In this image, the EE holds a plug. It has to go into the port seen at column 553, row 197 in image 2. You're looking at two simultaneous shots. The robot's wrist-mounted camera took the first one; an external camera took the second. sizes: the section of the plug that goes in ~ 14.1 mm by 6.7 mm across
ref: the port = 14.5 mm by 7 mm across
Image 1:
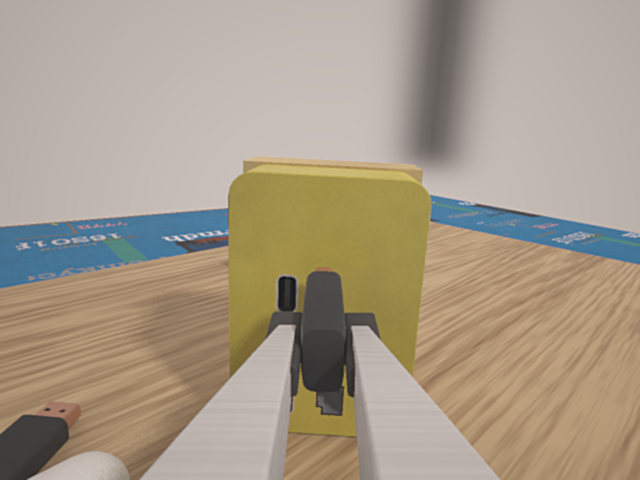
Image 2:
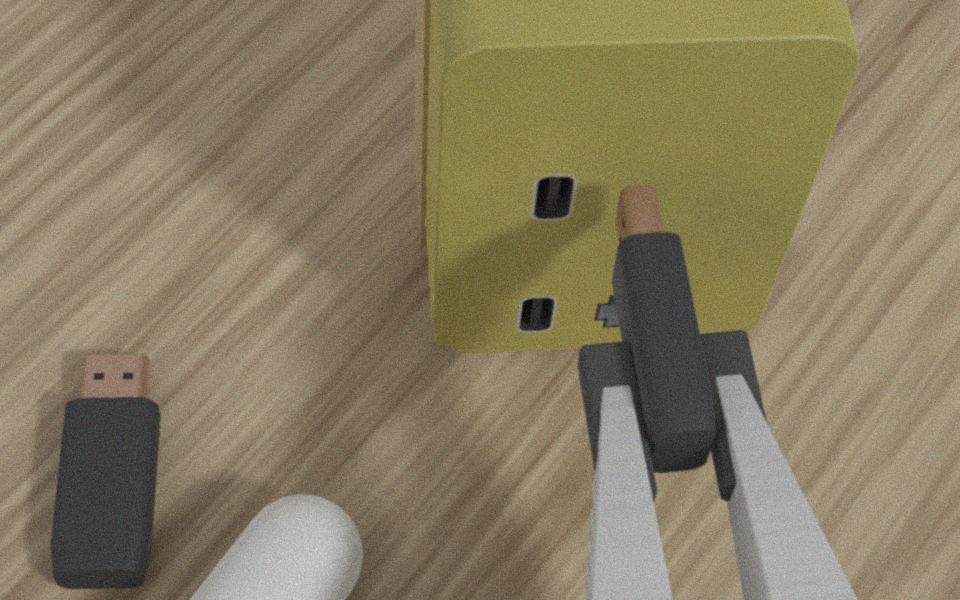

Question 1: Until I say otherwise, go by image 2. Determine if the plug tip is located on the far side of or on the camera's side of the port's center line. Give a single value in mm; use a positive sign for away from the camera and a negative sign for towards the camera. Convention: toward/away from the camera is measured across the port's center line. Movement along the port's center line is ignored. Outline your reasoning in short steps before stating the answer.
Image 2: tip at (634, 205), port at (553, 197)
Image 1: tip at (323, 285), port at (287, 294)
Let g be the gap along the axis, d the offset away from image 2's camera, and s the offset to the right in image 2
s ≈ 15.1 mm
In image 2 it looks 3.1 mm out along the axis: 0.83 g + 0.56 d - 0.02 s = 3.1
In image 1 it looks -7.2 mm out along the axis: 0.39 g + 0.83 d - 0.41 s = -7.2
Solving: g = 7.2 mm, d = -4.6 mm
Answer: -4.6
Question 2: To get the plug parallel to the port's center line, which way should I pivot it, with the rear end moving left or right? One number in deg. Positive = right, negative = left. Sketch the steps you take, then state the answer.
Tip at (634, 205)
50 mm back along its center line: (681, 449)
If it were straight, that would be at (670, 447)
The difference has a component of 10.9 px right
At about 5.86 px/mm, that's 10.9 / 5.86 = 1.9 mm
Its rear end leans asin(1.9 / 50) = 2° that way, so its tip points left
Answer: -2
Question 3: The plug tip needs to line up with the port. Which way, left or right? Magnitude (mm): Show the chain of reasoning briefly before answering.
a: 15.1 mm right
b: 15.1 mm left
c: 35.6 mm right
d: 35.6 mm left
Tip at (634, 205), port at (553, 197)
Gap along the axis ≈ 7.2 mm
Pushed straight in, it lands at (630, 173)
Its miss has a component of 79.1 px right
Scale that way ≈ 5.25 px/mm
Offset = 79.1 / 5.25 = 15.1 mm
Answer: b
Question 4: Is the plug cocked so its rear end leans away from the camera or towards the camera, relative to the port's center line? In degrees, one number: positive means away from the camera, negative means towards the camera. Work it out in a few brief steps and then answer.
Tip at (634, 205)
50 mm back along its center line: (681, 449)
If it were straight, that would be at (670, 447)
The difference has a component of 3.9 px away from the camera
At about 2.42 px/mm, that's 3.9 / 2.42 = 1.6 mm
Its rear end leans asin(1.6 / 50) = 2° that way, so its tip points towards the camera
Answer: 2
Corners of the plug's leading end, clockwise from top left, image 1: (314, 266), (333, 266), (332, 303), (314, 303)
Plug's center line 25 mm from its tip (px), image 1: (323, 316)
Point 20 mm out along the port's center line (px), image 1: (279, 316)
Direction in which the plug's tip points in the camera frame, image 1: [0.00, -0.28, 0.96]
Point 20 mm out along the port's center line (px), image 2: (563, 286)
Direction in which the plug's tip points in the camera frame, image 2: [-0.11, -0.87, 0.48]
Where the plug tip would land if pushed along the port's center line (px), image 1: (324, 278)
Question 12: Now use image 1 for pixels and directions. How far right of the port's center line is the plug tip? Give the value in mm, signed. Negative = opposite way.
12.5
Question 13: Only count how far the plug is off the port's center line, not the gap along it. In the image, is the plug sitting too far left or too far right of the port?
Right
